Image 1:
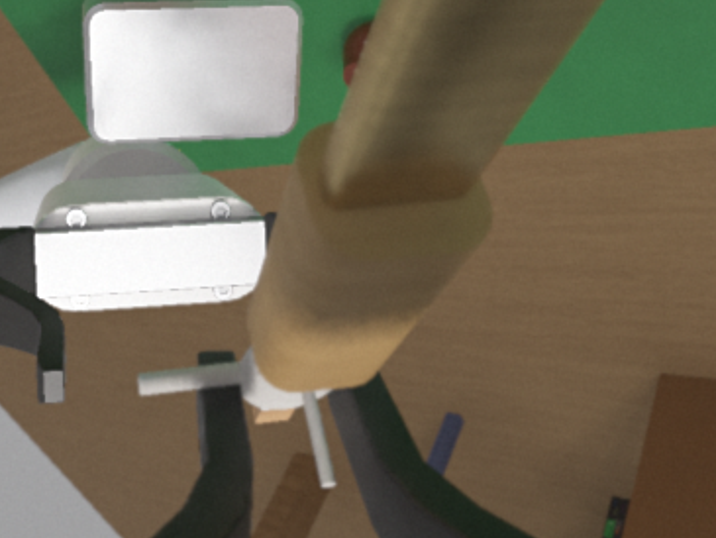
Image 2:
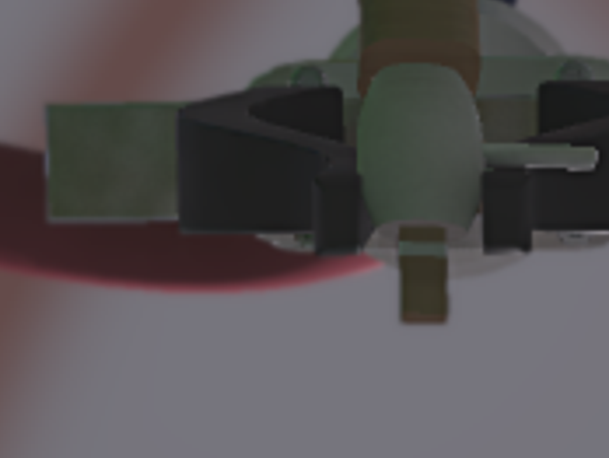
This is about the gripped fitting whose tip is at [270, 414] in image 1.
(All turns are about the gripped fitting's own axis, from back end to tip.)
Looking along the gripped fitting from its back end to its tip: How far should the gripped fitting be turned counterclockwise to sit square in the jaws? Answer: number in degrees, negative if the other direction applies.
-7.2

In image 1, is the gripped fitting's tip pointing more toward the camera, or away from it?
Away

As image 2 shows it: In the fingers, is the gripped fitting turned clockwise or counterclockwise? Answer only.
Clockwise

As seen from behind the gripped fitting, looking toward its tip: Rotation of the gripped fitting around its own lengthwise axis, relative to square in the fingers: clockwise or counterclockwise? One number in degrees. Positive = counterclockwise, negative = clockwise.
7.2
